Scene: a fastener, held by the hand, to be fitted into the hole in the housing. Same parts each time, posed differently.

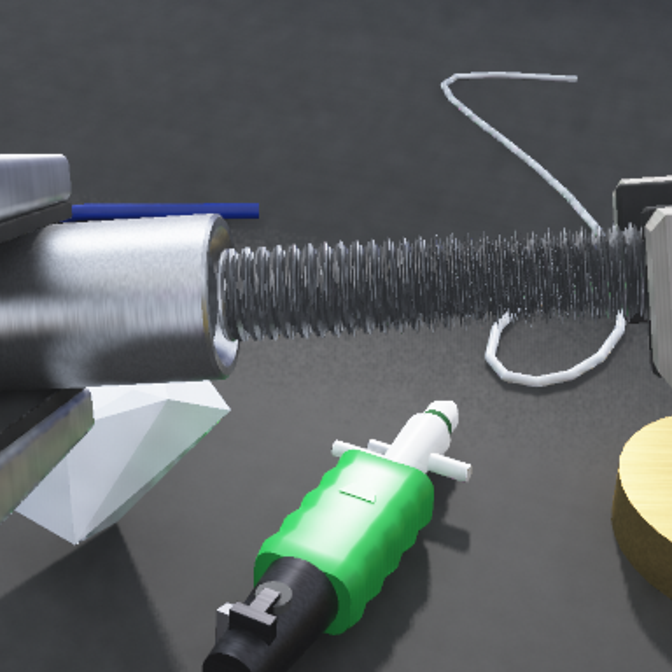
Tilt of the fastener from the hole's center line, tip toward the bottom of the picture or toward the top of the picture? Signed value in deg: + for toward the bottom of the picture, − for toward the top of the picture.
0.0
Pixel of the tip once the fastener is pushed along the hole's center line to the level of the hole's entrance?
(224, 295)

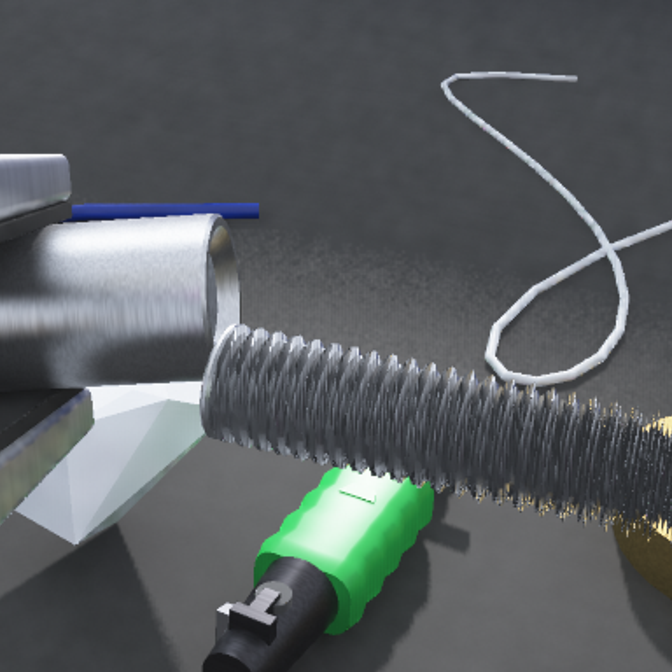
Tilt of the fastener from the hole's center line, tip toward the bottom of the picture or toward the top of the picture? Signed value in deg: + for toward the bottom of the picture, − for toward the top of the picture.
-14.0
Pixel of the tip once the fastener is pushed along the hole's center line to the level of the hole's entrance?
(161, 383)

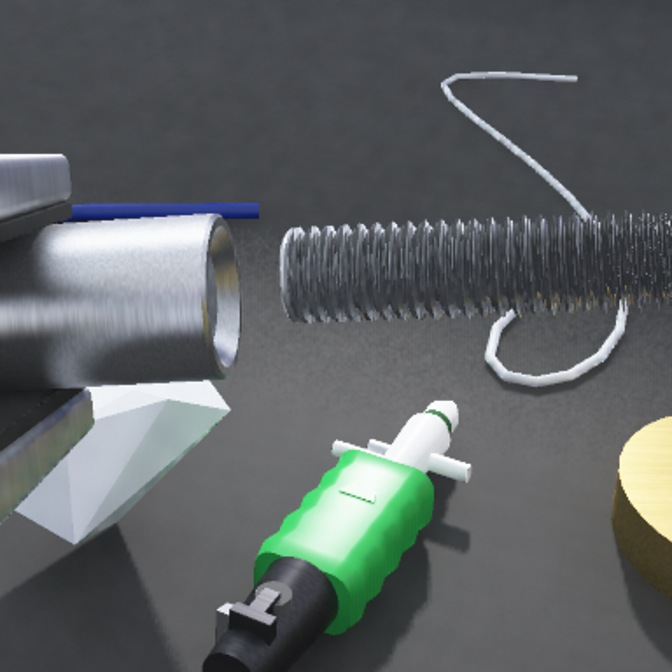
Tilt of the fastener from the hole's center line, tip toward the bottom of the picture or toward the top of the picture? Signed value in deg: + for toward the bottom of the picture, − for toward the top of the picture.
-1.1
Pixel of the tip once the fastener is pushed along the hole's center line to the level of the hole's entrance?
(218, 280)

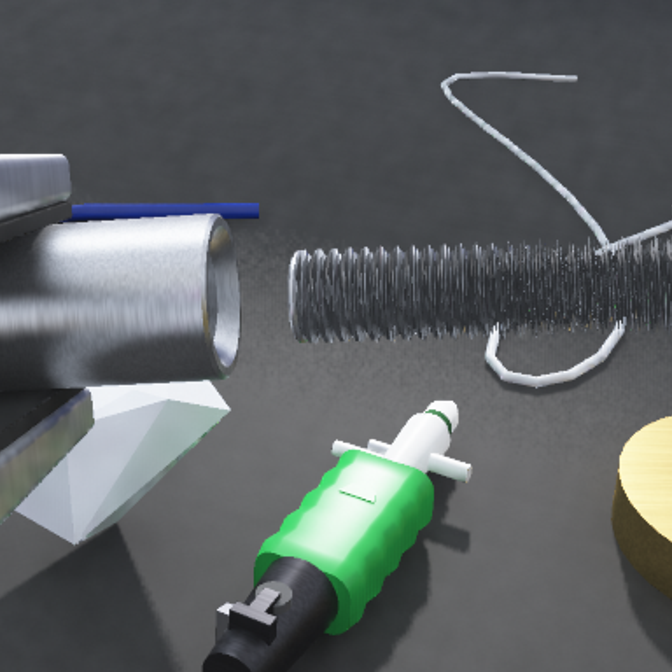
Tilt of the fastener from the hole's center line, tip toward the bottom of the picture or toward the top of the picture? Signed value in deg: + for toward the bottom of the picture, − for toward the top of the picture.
-1.4
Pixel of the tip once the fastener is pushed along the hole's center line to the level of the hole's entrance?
(228, 300)

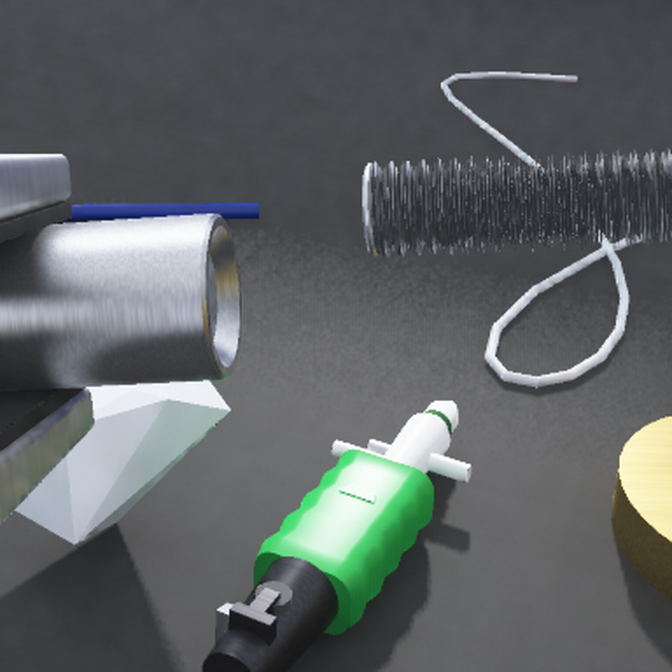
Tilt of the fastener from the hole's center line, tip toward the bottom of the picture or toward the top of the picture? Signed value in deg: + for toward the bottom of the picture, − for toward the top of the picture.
-1.3
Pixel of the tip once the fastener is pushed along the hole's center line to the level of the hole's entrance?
(219, 219)

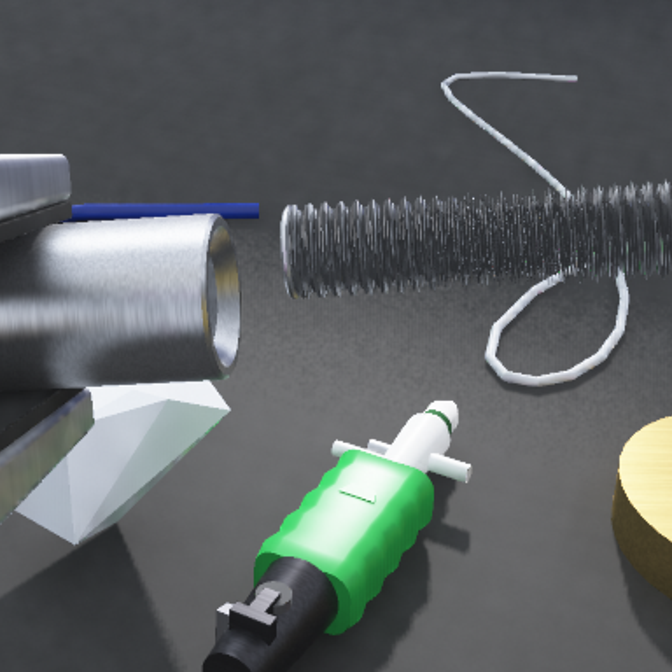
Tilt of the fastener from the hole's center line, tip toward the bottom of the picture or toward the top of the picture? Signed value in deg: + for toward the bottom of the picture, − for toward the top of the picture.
0.0
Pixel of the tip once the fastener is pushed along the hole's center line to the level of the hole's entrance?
(221, 256)

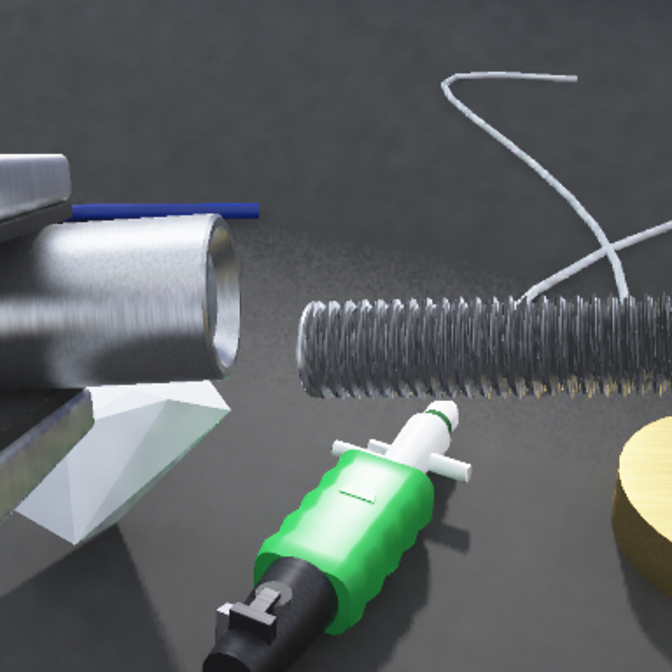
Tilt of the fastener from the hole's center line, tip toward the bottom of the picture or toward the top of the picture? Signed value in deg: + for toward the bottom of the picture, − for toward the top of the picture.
-1.8
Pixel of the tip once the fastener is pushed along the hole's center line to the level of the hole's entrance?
(224, 354)

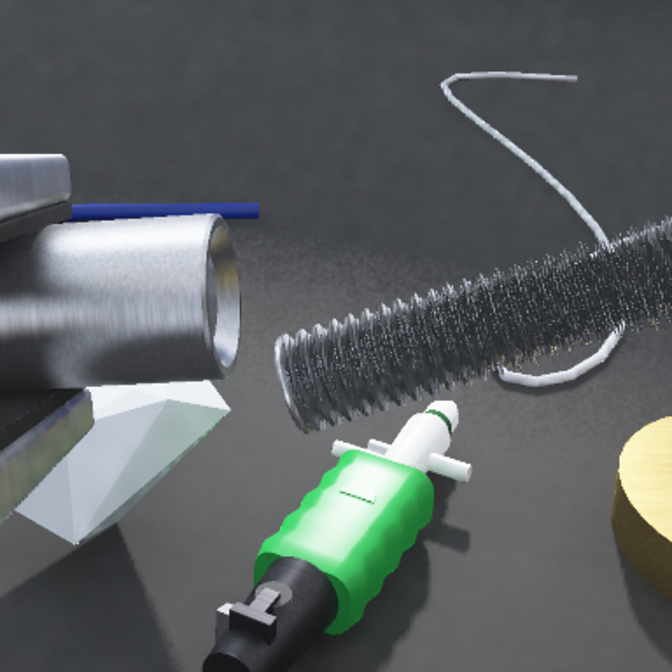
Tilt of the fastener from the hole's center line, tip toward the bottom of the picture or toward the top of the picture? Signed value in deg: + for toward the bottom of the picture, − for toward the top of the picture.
+13.8
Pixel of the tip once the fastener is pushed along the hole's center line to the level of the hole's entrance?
(209, 390)
